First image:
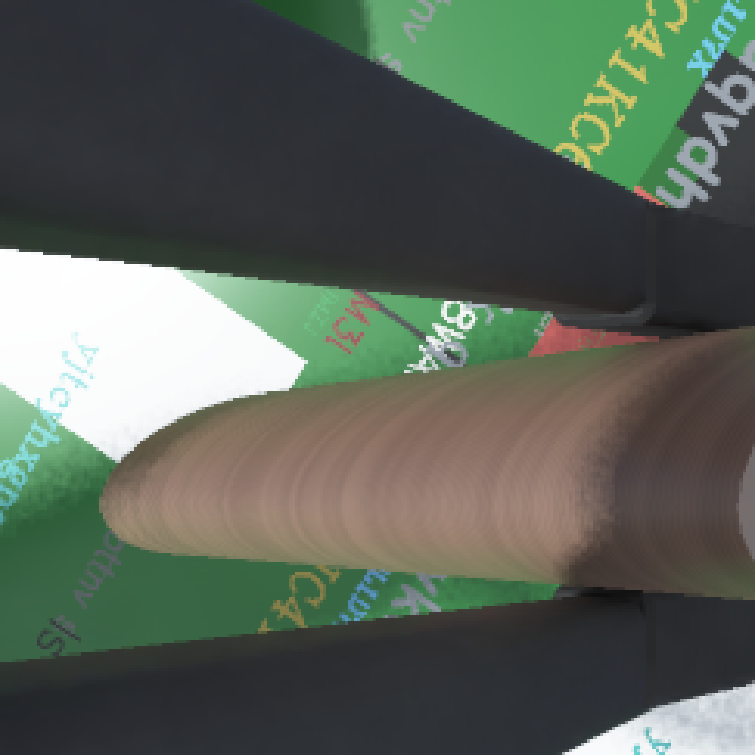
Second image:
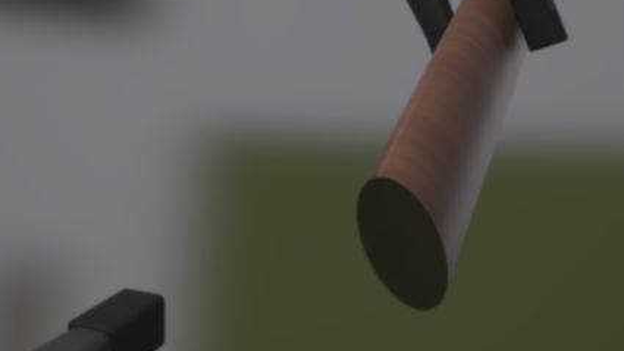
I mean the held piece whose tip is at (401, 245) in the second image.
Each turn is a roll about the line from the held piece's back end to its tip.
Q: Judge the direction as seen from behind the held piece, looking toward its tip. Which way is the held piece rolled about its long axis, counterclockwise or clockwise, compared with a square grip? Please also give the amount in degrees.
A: 18° counterclockwise
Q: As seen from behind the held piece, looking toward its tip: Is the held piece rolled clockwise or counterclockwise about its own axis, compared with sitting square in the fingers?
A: Counterclockwise
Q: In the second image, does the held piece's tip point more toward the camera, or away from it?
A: Toward
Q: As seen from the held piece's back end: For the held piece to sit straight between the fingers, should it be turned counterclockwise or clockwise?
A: Clockwise
